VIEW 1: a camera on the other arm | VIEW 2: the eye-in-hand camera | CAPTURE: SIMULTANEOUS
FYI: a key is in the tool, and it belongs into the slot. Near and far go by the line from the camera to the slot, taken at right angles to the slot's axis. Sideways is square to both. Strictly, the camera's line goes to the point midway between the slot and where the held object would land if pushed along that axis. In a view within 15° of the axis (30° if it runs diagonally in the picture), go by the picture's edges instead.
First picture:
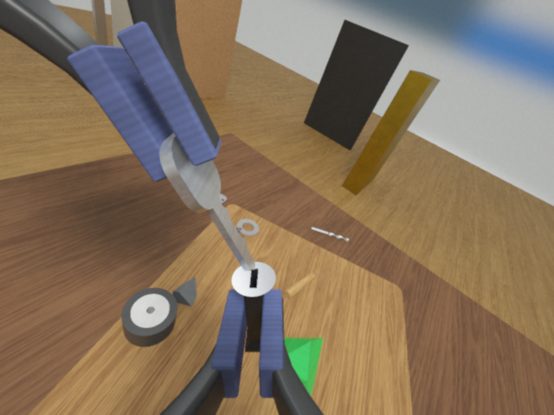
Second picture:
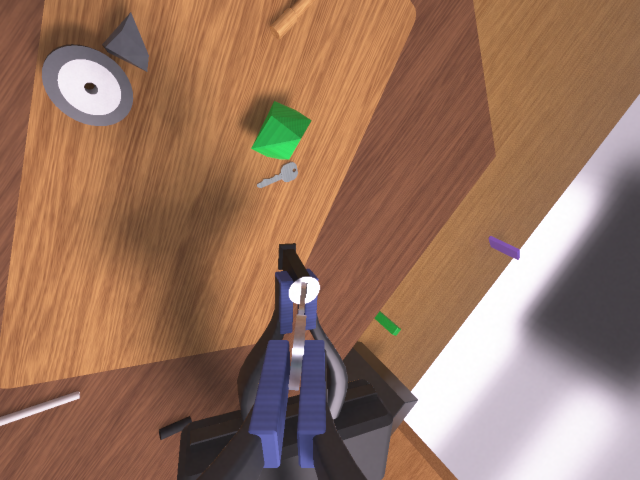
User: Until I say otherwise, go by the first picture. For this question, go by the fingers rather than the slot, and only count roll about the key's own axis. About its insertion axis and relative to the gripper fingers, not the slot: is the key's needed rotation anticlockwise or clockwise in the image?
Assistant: anticlockwise

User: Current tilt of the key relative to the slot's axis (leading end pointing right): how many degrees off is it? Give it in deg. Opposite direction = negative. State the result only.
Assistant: 19.8

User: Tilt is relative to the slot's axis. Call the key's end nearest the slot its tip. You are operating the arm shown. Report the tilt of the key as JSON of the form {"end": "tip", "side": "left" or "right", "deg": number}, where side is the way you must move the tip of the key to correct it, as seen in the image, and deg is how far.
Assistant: {"end": "tip", "side": "left", "deg": 19.8}

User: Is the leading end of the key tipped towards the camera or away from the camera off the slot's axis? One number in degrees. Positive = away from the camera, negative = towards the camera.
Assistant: -3.4

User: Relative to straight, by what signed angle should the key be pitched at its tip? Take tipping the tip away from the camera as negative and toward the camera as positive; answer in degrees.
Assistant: -3.4°

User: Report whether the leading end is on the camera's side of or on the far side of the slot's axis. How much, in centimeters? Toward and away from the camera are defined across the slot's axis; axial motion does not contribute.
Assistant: Far side, 0.38 cm

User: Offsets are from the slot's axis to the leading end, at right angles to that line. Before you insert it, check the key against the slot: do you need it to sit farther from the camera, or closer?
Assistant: Closer
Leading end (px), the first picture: (252, 267)
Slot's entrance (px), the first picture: (254, 278)
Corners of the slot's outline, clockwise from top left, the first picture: (251, 268), (258, 268), (257, 288), (249, 288)
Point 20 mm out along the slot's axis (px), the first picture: (250, 228)
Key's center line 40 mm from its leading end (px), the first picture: (187, 158)
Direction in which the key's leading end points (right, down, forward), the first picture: [0.34, 0.78, 0.52]
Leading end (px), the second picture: (303, 284)
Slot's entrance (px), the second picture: (304, 290)
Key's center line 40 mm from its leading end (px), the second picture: (296, 359)
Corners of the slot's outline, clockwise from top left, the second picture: (302, 283), (307, 282), (306, 298), (301, 298)
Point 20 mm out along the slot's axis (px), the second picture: (320, 321)
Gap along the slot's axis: 0.08 cm
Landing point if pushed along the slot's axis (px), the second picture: (303, 283)
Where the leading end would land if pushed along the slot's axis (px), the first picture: (252, 269)
